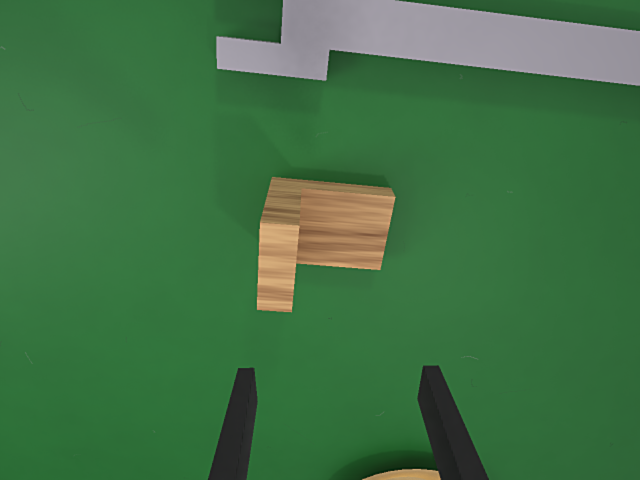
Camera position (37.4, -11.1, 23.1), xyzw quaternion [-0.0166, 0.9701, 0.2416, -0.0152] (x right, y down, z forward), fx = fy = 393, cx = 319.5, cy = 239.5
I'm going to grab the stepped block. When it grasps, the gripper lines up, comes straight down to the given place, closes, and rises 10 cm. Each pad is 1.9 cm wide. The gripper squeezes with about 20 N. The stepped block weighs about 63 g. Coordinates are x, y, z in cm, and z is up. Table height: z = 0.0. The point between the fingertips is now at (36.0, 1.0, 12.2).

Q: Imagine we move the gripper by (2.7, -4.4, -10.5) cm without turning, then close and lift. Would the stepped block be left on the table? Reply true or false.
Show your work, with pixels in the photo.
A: Open fingertips: (228, 182) and (340, 182)
Their height above the table: 1.7 cm
Way in: clear.
The fingers overlap it by 4.8 cm from their tips.
Width at the pads: 1.8 cm
Once gripped, the pads press on it head-on.
Weight: about 63 g
Center of mass: (307, 233), 2.9 cm horizontally from the middle of where it's gripped
The pads can hold that.
Answer: false

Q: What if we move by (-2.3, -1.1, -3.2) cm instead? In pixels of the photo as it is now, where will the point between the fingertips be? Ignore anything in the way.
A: (385, 310)

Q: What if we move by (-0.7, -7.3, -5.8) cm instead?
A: (355, 158)

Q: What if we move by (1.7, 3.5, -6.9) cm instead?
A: (297, 332)

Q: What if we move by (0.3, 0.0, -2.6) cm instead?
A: (328, 337)

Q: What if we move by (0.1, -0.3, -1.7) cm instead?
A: (334, 347)

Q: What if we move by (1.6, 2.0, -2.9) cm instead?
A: (297, 365)

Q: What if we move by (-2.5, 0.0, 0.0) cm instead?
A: (401, 384)

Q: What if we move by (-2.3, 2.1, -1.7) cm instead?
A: (384, 387)
